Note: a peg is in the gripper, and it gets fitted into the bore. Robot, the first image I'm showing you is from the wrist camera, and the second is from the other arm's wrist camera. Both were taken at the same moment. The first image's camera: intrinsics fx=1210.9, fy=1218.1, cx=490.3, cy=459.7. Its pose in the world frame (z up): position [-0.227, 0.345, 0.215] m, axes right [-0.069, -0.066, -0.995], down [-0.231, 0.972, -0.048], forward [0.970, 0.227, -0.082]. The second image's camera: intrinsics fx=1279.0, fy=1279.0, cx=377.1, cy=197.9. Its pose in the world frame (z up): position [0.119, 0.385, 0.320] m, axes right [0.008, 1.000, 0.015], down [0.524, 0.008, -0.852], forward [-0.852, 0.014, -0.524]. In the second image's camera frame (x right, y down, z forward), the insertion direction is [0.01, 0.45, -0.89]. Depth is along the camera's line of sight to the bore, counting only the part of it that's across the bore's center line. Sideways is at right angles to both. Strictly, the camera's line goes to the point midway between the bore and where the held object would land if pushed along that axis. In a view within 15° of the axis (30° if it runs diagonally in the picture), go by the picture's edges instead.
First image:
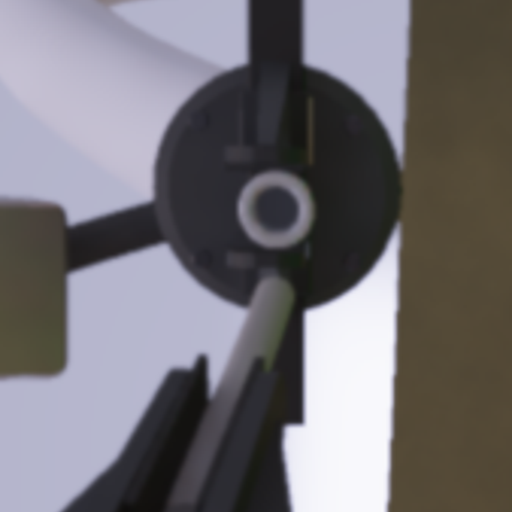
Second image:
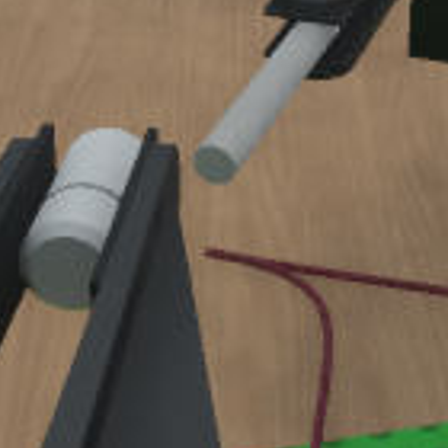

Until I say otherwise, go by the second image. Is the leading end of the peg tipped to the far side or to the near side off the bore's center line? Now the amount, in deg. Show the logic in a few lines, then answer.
Leading end at (214, 165)
30 mm back along its center line: (290, 64)
If it were straight, that would be at (234, 81)
The difference has a component of 37.8 px to the near side
At about 6.11 px/mm, that's 37.8 / 6.11 = 6.2 mm
Its tail end leans asin(6.2 / 30) = 12° that way, so its leading end points to the far side
=> 12° to the far side
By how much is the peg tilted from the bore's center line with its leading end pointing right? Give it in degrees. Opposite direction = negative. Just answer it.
-13
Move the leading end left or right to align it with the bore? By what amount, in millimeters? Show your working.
Leading end at (214, 165), bore at (111, 167)
Gap along the axis ≈ 1.3 mm
Pushed straight in, it lands at (213, 169)
Its miss has a component of 97.3 px right
Scale that way ≈ 7.69 px/mm
Offset = 97.3 / 7.69 = 12.7 mm
=> 12.7 mm left
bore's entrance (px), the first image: (276, 210)
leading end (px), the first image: (275, 295)
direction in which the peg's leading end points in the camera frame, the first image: [-0.01, -0.50, 0.87]
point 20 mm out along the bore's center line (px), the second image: (135, 108)
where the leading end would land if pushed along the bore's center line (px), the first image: (275, 294)
